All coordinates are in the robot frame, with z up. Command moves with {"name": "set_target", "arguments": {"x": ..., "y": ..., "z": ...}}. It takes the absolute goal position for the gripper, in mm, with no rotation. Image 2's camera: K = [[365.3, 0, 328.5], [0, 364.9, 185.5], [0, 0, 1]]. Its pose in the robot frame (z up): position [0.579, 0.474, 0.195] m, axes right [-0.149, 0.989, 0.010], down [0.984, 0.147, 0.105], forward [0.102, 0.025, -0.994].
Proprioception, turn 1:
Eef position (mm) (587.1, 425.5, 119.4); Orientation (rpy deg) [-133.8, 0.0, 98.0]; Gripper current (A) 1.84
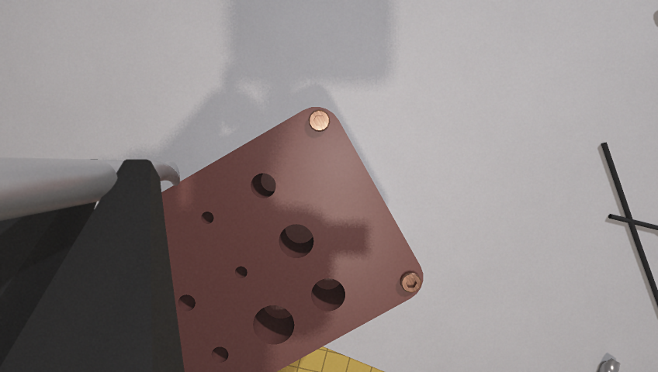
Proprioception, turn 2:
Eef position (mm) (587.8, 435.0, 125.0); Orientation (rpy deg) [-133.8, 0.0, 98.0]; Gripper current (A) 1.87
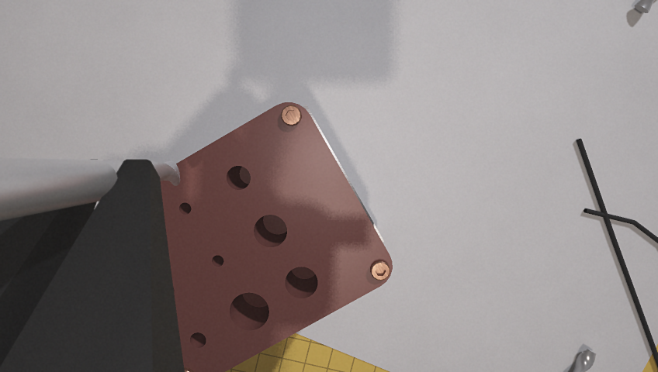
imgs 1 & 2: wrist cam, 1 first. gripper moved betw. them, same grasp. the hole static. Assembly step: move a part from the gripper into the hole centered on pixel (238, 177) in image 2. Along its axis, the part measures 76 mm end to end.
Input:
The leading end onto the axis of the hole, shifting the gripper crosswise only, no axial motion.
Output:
{"name": "set_target", "arguments": {"x": 588.3, "y": 449.7, "z": 125.0}}
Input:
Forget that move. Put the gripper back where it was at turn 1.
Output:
{"name": "set_target", "arguments": {"x": 587.1, "y": 425.5, "z": 119.4}}
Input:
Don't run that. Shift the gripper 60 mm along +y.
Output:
{"name": "set_target", "arguments": {"x": 587.8, "y": 495.0, "z": 125.0}}
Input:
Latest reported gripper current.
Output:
1.87 A
